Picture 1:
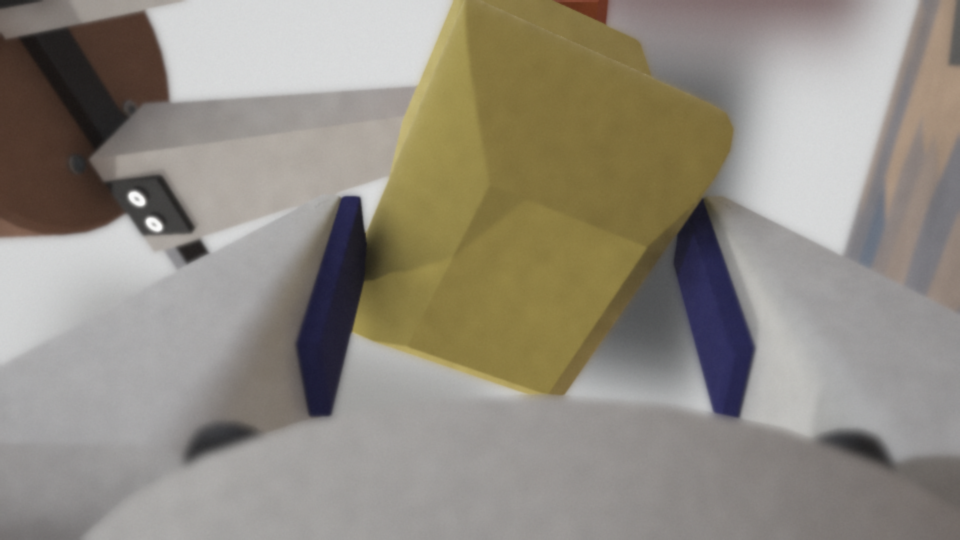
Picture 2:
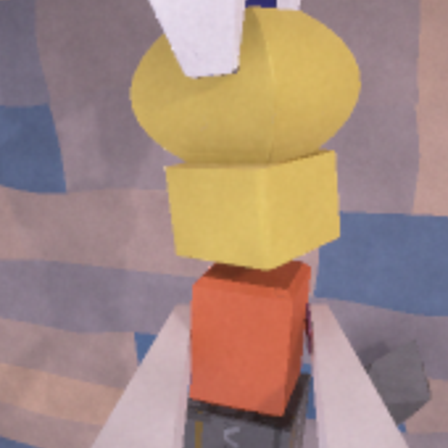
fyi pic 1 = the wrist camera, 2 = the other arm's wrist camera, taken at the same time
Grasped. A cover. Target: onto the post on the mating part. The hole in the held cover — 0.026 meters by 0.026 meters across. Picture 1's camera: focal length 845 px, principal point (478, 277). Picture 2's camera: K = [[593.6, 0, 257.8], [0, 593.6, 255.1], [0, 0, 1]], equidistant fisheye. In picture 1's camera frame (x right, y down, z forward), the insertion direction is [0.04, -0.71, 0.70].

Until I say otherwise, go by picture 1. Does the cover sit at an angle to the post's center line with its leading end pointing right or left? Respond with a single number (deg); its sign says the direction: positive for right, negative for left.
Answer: -1

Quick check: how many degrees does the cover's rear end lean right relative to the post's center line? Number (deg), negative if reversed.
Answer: 1

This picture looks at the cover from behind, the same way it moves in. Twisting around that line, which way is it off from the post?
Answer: Clockwise.

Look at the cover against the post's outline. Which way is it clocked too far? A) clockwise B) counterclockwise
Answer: A

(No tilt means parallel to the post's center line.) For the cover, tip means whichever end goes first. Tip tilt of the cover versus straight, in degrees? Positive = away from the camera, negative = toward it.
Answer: +9°

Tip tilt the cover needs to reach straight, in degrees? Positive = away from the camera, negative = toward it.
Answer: -9°

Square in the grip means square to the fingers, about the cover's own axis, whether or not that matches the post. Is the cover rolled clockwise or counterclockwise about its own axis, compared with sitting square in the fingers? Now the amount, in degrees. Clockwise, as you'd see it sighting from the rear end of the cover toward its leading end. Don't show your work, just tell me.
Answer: 24° clockwise

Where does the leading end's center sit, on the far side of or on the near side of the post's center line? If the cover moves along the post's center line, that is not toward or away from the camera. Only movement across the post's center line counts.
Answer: far side
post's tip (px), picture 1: (529, 60)
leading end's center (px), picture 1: (518, 89)
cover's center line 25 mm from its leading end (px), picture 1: (519, 161)
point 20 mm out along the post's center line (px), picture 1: (530, 130)
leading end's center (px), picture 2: (259, 245)
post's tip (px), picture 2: (255, 268)
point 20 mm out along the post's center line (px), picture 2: (260, 193)
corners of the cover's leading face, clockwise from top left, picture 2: (172, 255), (251, 225), (343, 235), (269, 271)
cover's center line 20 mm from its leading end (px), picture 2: (251, 166)
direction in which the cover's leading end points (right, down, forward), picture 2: [0.09, 0.96, 0.28]
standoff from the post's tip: 7 mm
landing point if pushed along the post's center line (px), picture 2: (257, 272)
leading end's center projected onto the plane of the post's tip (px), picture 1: (518, 65)

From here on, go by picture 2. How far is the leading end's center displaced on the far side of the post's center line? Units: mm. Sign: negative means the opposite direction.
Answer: -2
